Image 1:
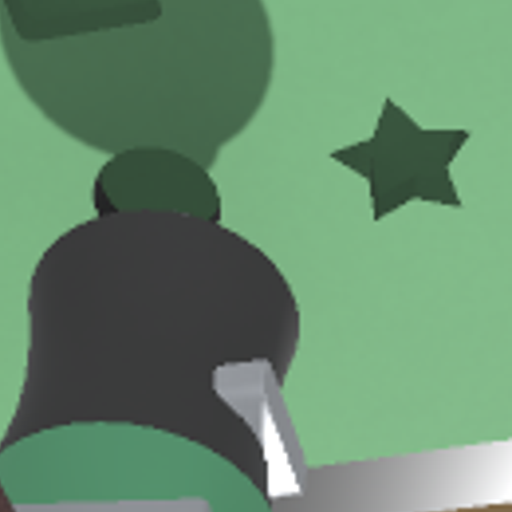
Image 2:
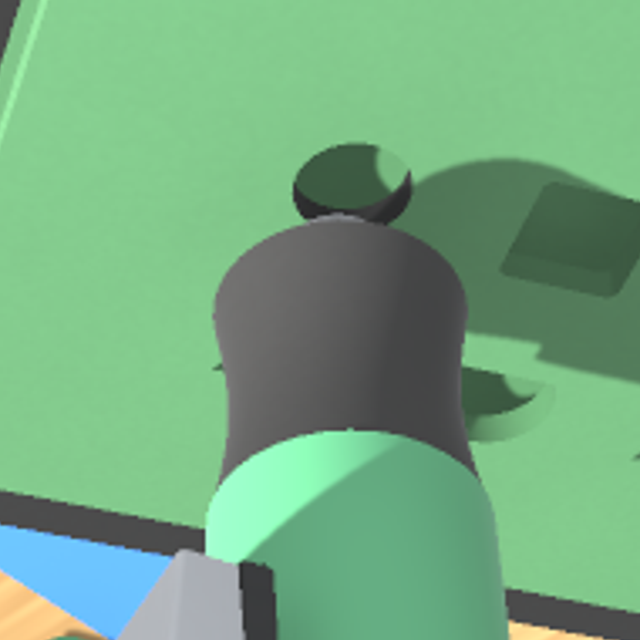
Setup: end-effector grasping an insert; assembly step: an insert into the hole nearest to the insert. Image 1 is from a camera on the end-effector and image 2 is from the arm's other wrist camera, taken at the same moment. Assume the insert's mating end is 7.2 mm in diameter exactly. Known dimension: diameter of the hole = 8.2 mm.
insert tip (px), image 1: (176, 255)
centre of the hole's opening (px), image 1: (157, 202)
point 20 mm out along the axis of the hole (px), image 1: (108, 404)
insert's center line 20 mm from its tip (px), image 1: (134, 483)
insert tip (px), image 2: (336, 253)
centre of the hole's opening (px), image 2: (352, 189)
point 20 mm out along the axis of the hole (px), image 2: (380, 407)
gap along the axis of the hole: 0.0049 m
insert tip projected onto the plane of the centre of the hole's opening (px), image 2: (331, 204)
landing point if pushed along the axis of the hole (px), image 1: (186, 210)
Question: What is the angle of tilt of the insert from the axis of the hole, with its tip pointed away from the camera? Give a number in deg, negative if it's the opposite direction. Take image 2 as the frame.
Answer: +1
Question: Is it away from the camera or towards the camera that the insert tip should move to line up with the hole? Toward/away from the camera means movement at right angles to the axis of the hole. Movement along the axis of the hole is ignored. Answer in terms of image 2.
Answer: towards
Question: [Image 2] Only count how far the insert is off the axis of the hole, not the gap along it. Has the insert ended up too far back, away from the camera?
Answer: Yes
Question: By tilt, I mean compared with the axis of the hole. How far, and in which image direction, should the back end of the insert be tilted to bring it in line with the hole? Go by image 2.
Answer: 2° to the right
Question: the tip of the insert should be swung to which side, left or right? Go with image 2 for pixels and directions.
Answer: left
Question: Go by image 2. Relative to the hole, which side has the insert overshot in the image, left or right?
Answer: Left
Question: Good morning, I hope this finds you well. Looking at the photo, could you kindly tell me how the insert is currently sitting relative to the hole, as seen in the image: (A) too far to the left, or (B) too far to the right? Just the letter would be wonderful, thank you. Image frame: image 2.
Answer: A
